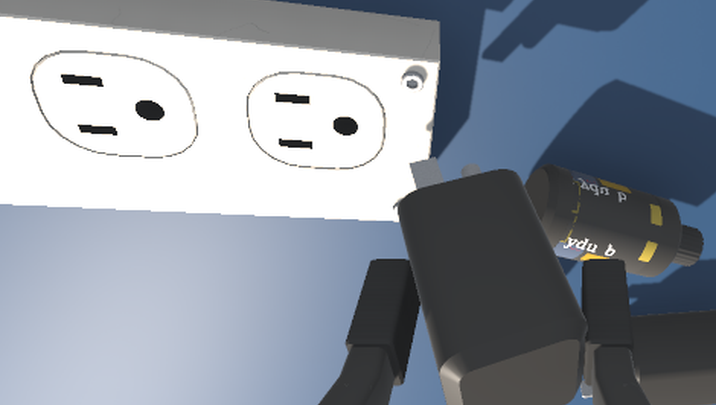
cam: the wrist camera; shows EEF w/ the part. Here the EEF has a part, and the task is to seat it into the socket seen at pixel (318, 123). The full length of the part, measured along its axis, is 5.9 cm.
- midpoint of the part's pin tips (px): [446, 174]
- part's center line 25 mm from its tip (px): [473, 251]
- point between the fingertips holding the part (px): [499, 281]
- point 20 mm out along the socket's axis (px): [305, 183]
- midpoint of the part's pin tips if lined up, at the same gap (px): [316, 131]
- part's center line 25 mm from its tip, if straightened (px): [448, 251]
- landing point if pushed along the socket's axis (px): [446, 166]
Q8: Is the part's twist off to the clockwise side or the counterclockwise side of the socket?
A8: counterclockwise
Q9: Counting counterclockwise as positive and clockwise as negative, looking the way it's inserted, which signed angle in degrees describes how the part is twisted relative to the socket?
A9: 12°
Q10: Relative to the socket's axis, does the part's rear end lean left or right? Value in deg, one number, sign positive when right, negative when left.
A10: 13
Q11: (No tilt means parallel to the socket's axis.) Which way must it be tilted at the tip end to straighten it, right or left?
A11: right
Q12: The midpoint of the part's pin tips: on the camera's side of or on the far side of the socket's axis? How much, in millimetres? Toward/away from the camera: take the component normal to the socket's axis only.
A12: 9.5 mm to the far side
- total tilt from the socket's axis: 13°
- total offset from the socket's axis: 31.6 mm
